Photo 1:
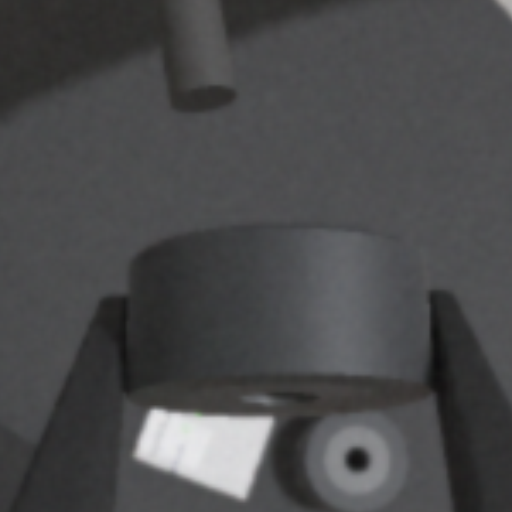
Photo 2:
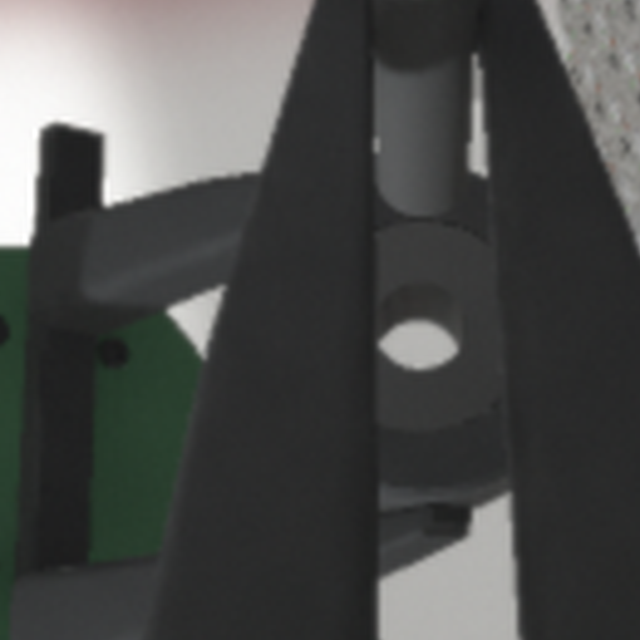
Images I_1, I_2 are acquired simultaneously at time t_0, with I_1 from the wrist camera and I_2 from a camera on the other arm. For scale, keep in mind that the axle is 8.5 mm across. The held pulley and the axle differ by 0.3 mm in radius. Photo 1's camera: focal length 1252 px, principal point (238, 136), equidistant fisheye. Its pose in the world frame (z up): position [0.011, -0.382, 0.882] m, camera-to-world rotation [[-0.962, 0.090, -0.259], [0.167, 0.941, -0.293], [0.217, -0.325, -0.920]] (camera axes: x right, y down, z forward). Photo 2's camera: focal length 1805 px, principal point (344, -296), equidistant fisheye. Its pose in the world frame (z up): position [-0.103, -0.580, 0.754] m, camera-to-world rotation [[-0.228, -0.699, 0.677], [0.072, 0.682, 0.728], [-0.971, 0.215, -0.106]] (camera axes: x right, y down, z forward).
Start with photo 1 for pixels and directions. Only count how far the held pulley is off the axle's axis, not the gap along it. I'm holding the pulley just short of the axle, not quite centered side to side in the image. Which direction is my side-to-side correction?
Leftward.
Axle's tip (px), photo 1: (203, 99)
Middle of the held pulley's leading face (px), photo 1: (277, 262)
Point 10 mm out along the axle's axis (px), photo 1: (217, 175)
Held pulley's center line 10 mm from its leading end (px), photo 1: (278, 345)
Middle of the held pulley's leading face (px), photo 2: (420, 324)
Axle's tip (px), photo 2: (423, 176)
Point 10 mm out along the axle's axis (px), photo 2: (422, 225)
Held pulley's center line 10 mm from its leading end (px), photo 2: (418, 348)
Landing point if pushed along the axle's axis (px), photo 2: (421, 225)
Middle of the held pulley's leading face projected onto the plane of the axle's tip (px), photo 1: (244, 91)
